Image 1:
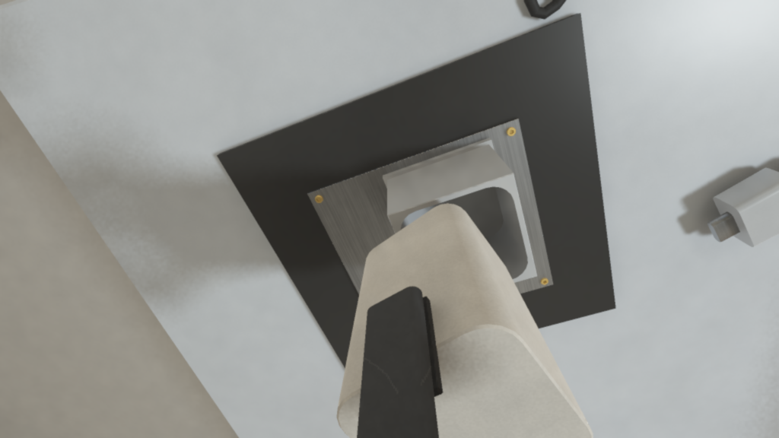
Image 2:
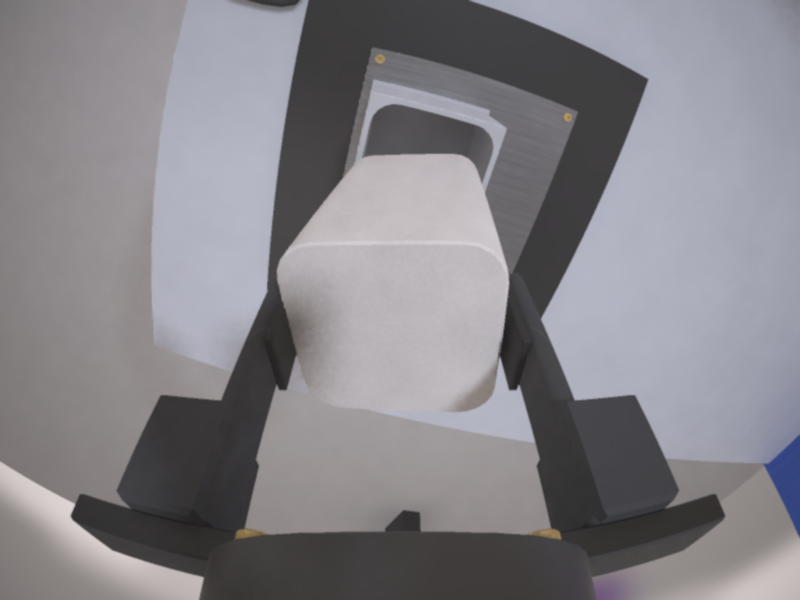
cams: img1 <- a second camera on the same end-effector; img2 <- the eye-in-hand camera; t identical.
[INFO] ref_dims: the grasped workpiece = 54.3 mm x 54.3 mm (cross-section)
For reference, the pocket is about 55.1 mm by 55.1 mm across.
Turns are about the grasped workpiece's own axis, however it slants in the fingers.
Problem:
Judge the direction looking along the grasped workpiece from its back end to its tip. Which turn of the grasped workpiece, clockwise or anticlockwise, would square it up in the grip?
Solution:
Clockwise

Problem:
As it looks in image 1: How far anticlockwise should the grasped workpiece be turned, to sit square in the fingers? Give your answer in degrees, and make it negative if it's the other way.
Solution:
-3

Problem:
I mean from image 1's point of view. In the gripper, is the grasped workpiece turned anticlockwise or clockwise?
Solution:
Anticlockwise
